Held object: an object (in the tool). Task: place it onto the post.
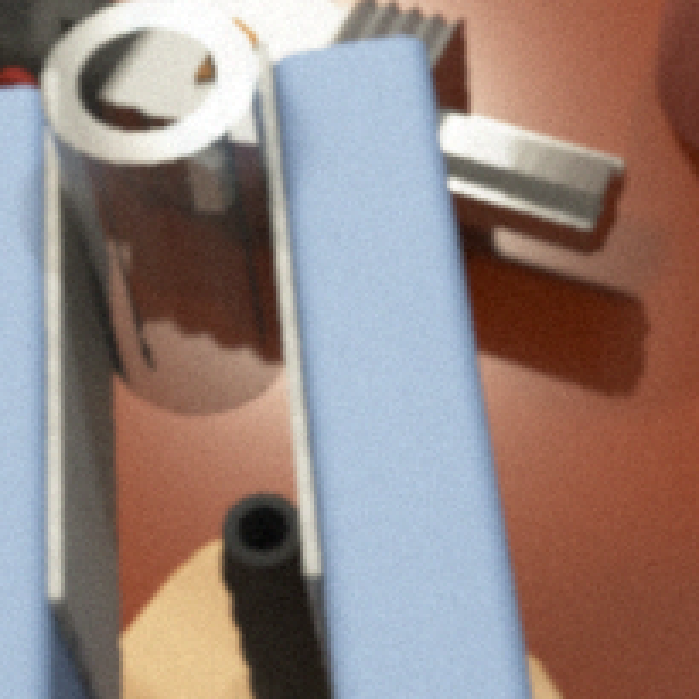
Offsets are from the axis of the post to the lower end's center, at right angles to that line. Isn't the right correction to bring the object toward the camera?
Yes

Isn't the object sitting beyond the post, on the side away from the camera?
Yes

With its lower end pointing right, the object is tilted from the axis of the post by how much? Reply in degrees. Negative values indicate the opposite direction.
-0.6

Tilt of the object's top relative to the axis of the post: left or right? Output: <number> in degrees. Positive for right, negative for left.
0.6
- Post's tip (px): [262, 528]
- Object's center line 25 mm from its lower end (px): [149, 91]
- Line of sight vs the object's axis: 35.6 degrees
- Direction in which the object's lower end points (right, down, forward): [0.19, 0.66, 0.73]
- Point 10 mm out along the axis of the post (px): [247, 457]
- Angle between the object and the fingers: 90.1 degrees

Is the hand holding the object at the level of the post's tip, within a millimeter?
No
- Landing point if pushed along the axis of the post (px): [245, 522]
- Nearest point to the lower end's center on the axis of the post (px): [221, 342]
